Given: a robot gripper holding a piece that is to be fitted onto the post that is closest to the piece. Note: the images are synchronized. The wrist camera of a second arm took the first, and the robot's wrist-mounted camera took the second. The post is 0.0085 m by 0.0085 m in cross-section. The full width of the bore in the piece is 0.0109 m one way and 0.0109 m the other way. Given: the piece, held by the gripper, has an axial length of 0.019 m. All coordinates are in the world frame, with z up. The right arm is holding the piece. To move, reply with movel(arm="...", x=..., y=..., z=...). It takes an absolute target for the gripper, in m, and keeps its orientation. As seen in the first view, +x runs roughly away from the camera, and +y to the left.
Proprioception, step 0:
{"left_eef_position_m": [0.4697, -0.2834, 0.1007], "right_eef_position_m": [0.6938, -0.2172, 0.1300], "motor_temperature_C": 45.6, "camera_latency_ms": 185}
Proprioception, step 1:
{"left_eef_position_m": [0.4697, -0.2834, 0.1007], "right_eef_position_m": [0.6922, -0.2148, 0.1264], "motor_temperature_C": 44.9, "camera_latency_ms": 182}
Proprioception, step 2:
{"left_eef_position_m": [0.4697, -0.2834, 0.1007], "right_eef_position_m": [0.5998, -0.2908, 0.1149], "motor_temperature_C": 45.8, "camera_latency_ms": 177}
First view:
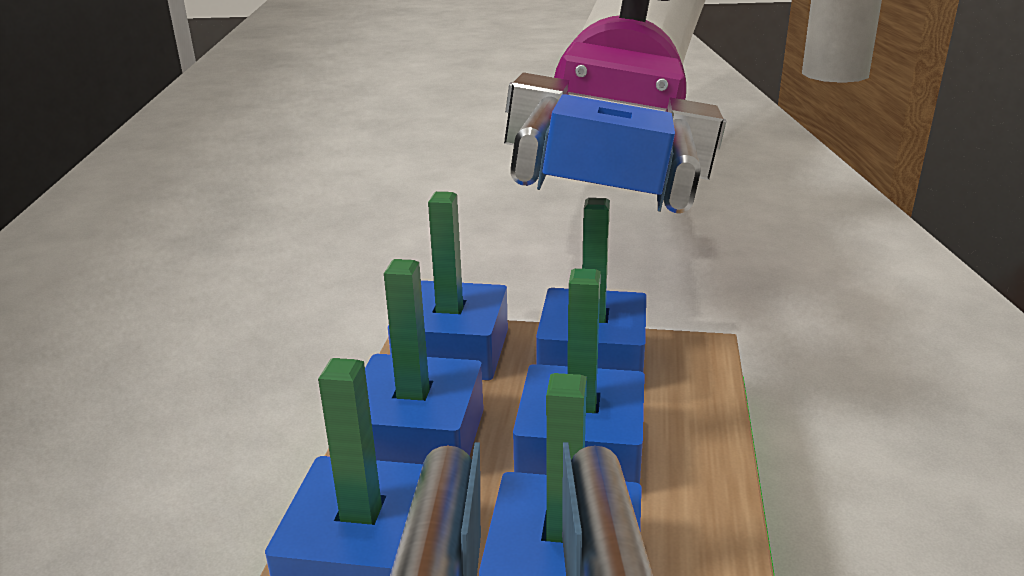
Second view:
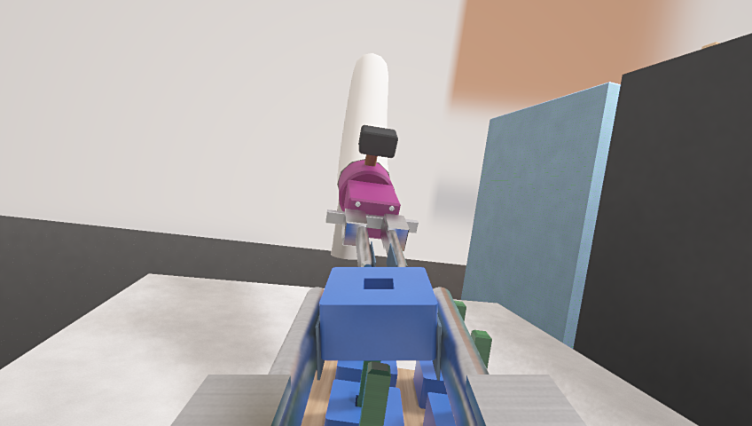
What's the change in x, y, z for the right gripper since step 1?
[-0.0924, -0.0760, -0.0115]

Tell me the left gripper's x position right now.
0.4697 m

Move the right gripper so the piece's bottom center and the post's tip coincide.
movel(arm="right", x=0.6016, y=-0.2887, z=0.1032)
